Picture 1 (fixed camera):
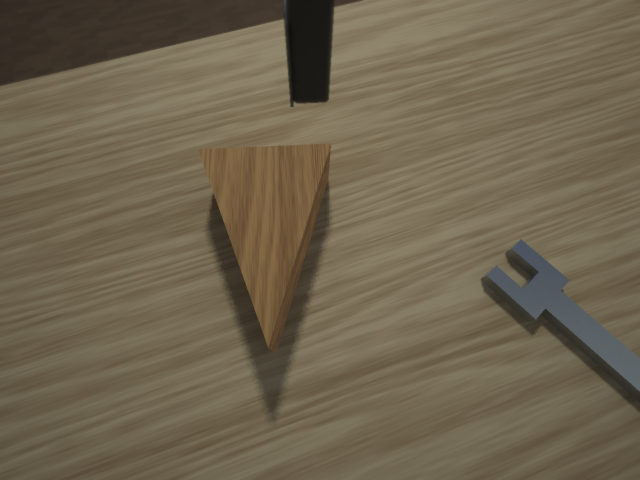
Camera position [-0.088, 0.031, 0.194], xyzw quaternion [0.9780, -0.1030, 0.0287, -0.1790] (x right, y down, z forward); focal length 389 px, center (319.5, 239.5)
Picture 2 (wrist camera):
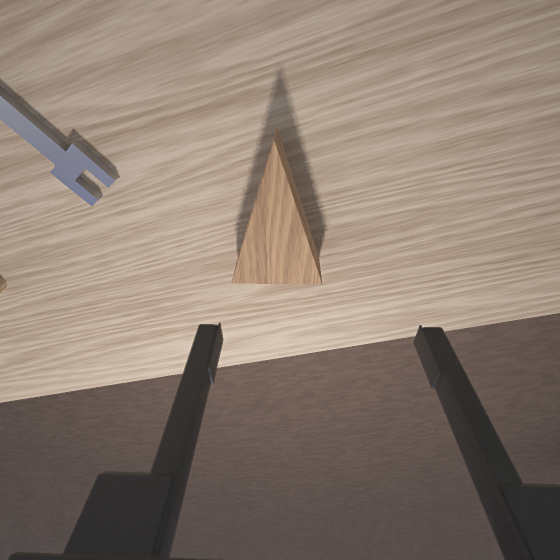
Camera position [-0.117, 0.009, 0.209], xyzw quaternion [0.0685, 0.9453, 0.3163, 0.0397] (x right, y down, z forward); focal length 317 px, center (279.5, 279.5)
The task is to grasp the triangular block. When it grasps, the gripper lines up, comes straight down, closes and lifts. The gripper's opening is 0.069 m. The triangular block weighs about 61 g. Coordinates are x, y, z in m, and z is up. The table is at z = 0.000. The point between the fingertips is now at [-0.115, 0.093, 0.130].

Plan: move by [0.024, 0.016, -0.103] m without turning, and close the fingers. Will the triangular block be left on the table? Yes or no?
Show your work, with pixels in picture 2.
Open fingertips: [221, 236] and [326, 237]
Their height above the table: 0.026 m
Way in: clear.
The fingers overlap it by 0.007 m from their tips.
Width at the pads: 0.043 m
Once gripped, the pads press on it about 20° from head-on.
Weight: about 61 g
Center of mass: [277, 232], 0.002 m horizontally from the middle of where it's gripped
The pads can hold that.
Answer: No
